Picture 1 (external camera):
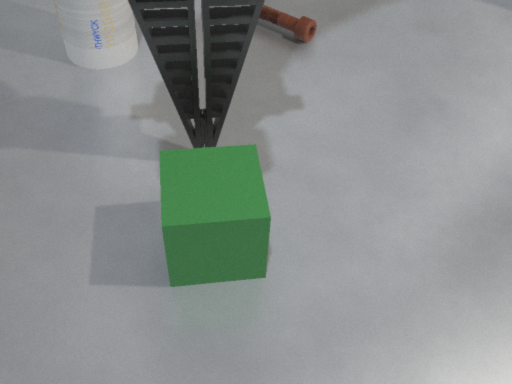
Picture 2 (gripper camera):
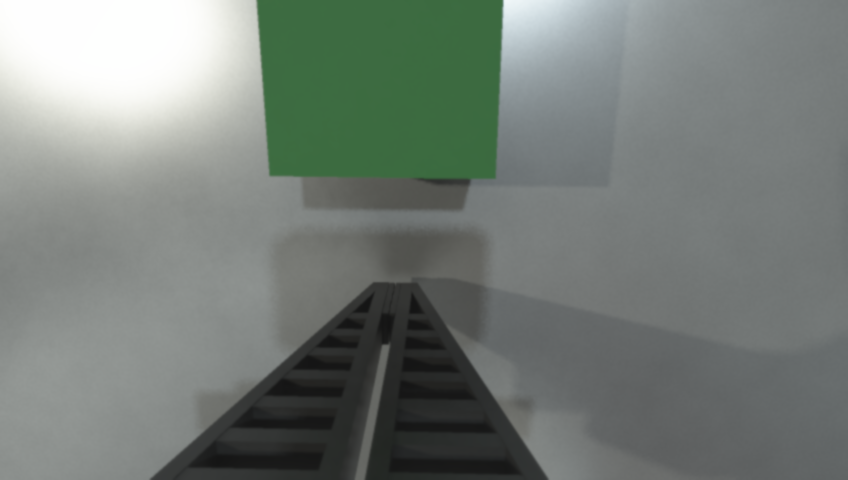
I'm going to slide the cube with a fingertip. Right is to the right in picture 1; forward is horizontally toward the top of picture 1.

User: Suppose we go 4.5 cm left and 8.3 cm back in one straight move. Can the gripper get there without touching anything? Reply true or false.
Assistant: false
